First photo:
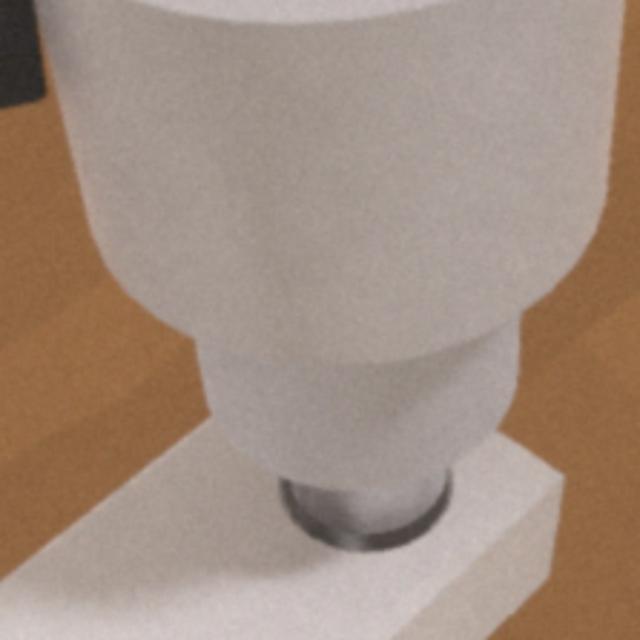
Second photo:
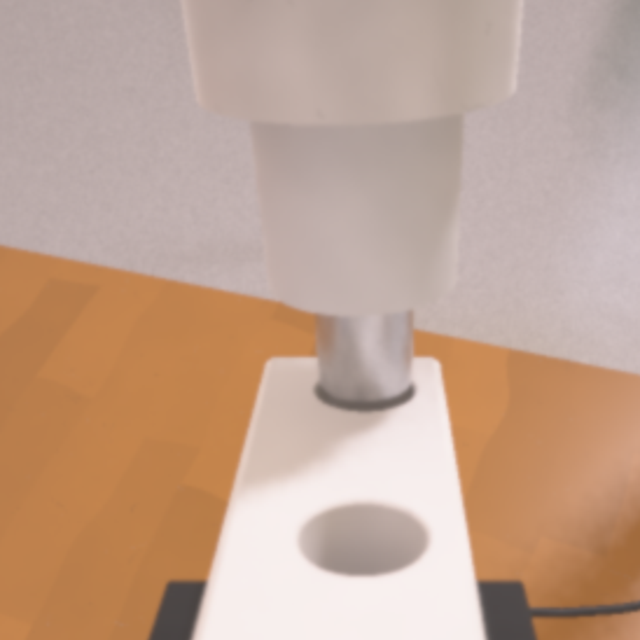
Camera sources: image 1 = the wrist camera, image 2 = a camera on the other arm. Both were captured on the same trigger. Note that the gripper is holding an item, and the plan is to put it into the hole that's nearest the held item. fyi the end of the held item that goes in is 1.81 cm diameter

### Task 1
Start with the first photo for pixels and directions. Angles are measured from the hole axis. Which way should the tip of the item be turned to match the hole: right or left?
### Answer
Left
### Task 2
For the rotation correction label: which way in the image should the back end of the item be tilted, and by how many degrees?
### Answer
Right, 3°
